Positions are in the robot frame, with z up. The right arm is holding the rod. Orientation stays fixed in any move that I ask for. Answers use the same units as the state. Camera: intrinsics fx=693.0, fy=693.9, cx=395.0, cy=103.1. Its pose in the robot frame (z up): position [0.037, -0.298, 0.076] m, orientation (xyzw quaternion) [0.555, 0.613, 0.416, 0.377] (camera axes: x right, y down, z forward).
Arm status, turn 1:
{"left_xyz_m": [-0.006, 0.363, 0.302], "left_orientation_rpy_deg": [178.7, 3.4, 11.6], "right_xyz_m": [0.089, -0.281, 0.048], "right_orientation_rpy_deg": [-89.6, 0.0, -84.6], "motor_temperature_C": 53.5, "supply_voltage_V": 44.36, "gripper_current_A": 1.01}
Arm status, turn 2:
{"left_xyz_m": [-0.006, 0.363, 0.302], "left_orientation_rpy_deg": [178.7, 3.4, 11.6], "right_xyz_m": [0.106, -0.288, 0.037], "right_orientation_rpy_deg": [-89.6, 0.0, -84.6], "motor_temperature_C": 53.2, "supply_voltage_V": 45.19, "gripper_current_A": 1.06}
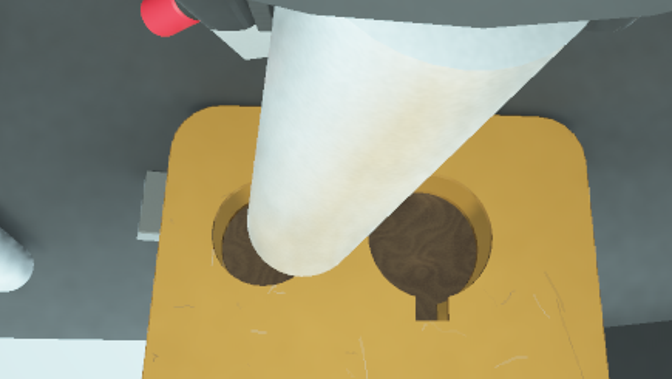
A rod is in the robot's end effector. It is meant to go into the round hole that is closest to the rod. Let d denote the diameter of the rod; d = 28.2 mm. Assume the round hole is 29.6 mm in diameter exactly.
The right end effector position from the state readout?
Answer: [0.106, -0.288, 0.037]
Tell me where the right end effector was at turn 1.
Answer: [0.089, -0.281, 0.048]
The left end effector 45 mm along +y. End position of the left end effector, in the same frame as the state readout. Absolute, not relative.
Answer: [-0.006, 0.408, 0.302]
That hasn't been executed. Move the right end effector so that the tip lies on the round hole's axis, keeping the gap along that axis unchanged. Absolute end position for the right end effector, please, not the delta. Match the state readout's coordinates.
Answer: [0.106, -0.299, 0.037]
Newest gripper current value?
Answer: 1.06 A
